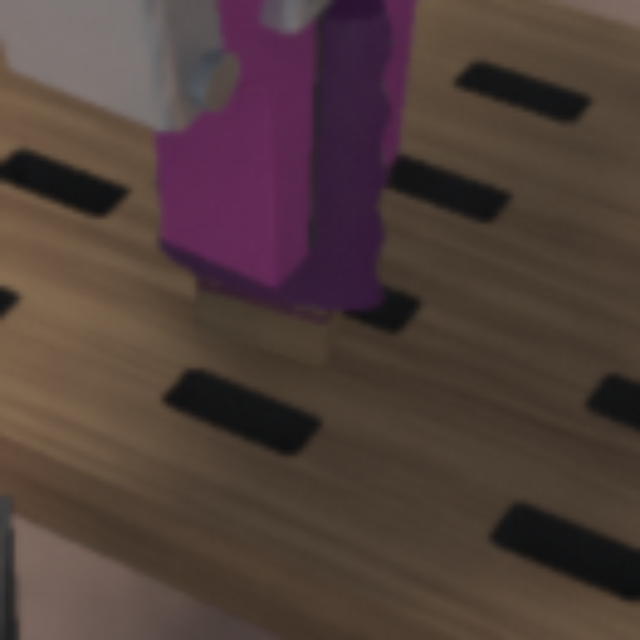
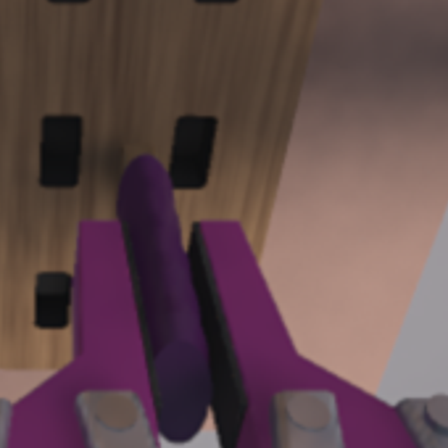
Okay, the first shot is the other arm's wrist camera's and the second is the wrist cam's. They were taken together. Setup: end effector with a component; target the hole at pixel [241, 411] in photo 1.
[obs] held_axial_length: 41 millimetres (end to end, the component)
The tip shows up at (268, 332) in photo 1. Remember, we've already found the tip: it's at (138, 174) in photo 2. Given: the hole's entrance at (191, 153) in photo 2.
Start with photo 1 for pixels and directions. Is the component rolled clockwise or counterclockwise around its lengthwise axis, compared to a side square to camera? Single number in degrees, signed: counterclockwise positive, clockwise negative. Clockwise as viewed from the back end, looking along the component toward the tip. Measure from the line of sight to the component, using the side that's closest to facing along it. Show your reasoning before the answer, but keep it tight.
Across its tip, its midline runs from (207, 314) to (330, 351)
Square to the camera, that would run from (201, 332) to (335, 332)
So it's rolled about 24° clockwise
So: -24

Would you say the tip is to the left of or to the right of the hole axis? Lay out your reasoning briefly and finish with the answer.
Tip at (268, 332), hole at (241, 411)
Gap along the axis ≈ 2.8 mm
Pushed straight in, it lands at (268, 354)
Its miss has a component of 25.7 px right
Scale that way ≈ 10.48 px/mm
Offset = 25.7 / 10.48 = 2.5 mm
So: right

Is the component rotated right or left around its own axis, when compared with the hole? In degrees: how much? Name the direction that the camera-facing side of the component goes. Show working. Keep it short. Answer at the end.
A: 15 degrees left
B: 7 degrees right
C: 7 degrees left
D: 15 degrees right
Across its tip, its midline runs from (207, 314) to (330, 351)
Matched to the hole, that would run from (211, 310) to (326, 356)
So it's rolled about 7° right
So: B

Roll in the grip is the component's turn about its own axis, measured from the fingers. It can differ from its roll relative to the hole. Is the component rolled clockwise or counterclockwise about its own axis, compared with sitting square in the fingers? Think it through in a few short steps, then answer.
Across its tip, its midline runs from (207, 314) to (330, 351)
Square in the fingers, that would run from (212, 309) to (326, 357)
So it's rolled about 8° counterclockwise
So: counterclockwise

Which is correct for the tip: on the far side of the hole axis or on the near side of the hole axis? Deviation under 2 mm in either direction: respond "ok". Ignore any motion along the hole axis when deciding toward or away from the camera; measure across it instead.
far side

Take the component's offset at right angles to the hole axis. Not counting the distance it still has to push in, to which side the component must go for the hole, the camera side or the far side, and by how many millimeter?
To the camera side, 8.1 mm.

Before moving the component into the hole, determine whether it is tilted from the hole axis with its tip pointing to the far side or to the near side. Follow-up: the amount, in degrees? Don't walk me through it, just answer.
far side, 1 degree
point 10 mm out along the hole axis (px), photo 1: (242, 332)
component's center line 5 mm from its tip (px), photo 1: (268, 294)
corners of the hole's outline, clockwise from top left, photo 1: (191, 363), (327, 420), (293, 461), (155, 402)
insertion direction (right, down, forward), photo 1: [0.01, 0.76, 0.65]
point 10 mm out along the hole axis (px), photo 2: (201, 197)
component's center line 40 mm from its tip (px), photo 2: (178, 390)
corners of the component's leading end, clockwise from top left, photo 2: (121, 144), (153, 141), (154, 203), (125, 206)
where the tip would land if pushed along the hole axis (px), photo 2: (136, 162)
